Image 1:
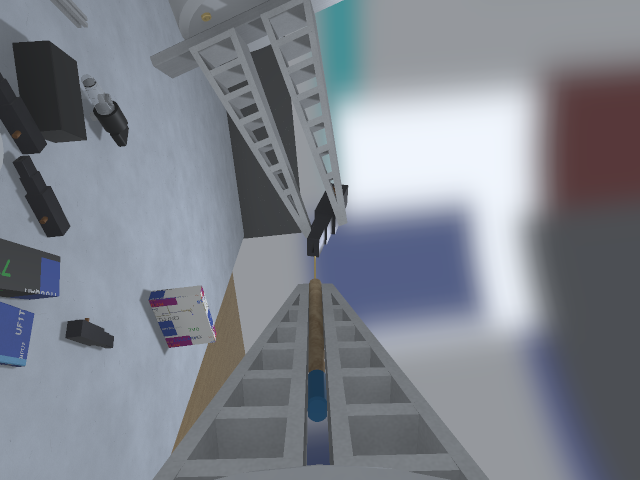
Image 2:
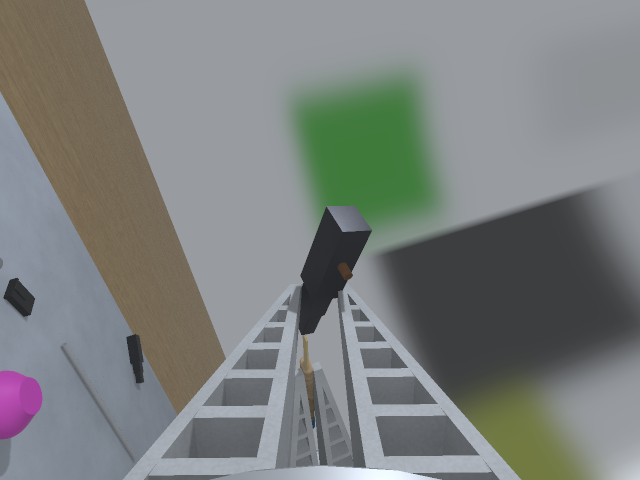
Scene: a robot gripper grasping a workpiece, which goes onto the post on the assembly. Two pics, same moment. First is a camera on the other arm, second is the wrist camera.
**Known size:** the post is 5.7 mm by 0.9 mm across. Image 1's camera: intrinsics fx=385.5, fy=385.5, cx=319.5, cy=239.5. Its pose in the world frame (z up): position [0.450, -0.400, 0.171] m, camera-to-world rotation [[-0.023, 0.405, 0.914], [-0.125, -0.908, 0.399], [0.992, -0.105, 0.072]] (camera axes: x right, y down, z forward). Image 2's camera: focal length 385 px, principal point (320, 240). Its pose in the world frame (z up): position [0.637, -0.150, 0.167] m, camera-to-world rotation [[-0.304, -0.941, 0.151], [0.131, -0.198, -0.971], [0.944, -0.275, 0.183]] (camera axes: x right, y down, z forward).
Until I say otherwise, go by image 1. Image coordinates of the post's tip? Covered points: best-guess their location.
(314, 260)

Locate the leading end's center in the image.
(312, 248)

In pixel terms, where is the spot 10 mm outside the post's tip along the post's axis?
(314, 250)

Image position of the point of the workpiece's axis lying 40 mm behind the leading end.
(330, 210)

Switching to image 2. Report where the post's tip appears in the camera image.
(305, 336)

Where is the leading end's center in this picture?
(303, 324)

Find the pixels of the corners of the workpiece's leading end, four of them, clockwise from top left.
(292, 315), (305, 313), (314, 333), (301, 335)

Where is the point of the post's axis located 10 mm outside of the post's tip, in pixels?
(304, 323)

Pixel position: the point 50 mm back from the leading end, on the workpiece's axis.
(338, 242)

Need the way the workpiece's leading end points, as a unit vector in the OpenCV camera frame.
[-0.29, 0.73, 0.61]

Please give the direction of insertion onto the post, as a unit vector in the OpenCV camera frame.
[0.00, 0.77, 0.64]

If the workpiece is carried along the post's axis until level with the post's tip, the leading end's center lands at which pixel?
(303, 339)

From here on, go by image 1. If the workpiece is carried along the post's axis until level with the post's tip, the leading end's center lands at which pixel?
(312, 259)

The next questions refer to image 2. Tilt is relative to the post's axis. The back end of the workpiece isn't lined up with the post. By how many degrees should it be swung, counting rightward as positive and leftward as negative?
-16.8°

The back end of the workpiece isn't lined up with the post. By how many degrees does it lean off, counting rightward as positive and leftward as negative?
+16.8°

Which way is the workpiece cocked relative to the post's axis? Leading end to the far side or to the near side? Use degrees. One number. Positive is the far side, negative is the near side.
+1.6

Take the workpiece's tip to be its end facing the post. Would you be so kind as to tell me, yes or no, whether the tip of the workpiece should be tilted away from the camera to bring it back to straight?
No

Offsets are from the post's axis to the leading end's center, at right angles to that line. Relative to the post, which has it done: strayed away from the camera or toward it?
toward

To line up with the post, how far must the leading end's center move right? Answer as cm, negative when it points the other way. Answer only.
+0.06

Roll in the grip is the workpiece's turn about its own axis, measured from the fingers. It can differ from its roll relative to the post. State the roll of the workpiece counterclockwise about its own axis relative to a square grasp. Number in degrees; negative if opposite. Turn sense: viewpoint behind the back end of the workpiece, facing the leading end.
+23.3

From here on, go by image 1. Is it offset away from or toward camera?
Toward

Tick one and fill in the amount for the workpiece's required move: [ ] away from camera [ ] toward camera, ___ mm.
Away from camera, 1.0 mm

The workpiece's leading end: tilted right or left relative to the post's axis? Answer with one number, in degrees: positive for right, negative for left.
-15.5
